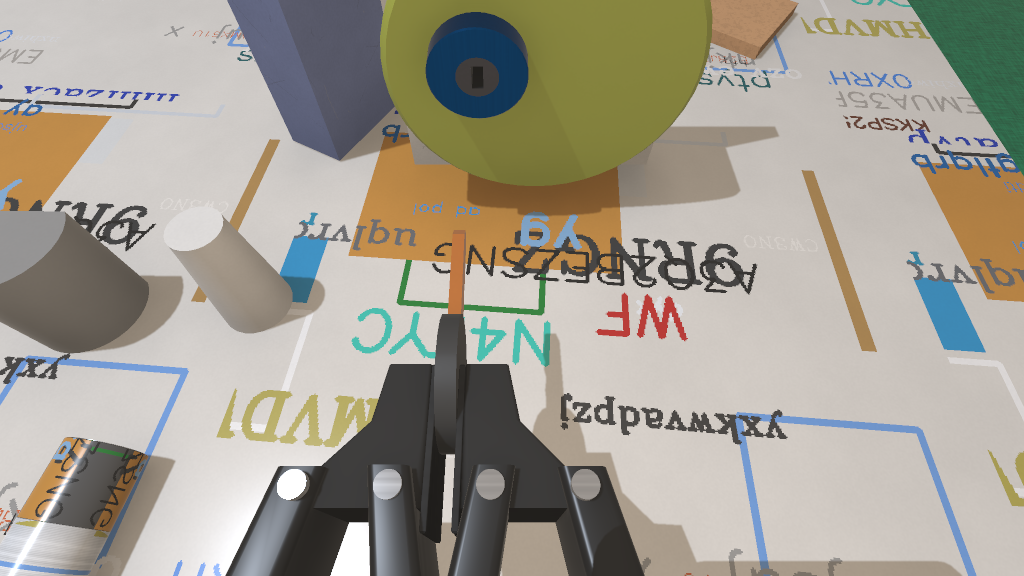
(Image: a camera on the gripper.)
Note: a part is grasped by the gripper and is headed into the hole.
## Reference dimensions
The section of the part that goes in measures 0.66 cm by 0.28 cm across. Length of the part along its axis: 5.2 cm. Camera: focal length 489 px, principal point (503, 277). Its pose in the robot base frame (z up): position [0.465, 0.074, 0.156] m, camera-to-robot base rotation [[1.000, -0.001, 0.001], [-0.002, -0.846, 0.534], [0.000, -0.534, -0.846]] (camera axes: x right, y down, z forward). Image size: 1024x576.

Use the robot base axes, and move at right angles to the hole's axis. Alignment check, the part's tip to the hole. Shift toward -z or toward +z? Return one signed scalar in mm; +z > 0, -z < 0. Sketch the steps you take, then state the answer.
Move to the right ≈ 2.5 mm, along [1.00, 0.00, -0.10]
Move further from the camera ≈ -7.0 mm, along [-0.10, 0.00, -1.00]
z: 2.5 × -0.1 + -7.0 × -1.0 = 6.8 mm
=> +6.8
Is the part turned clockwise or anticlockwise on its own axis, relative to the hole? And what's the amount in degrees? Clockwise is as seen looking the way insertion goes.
0 deg
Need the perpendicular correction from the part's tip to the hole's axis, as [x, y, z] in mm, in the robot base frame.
[3.2, 0.0, 6.8]
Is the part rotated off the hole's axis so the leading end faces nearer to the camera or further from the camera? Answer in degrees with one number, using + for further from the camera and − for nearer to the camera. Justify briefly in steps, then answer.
If it were straight, the part would be seen about 53° from end-on
It's seen about 52° from end-on
Its rear end leans 53 - 52 = 1° nearer to the camera, so its leading end points further from the camera
=> +1
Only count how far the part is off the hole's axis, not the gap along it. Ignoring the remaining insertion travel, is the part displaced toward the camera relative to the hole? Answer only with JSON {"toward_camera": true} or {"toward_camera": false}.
{"toward_camera": false}
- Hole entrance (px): (477, 77)
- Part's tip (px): (460, 232)
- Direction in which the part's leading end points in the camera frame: [-0.01, -0.84, 0.54]
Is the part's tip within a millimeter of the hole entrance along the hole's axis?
No
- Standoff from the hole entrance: 50.4 mm
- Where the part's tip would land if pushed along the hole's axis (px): (467, 97)
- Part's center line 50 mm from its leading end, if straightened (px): (447, 444)
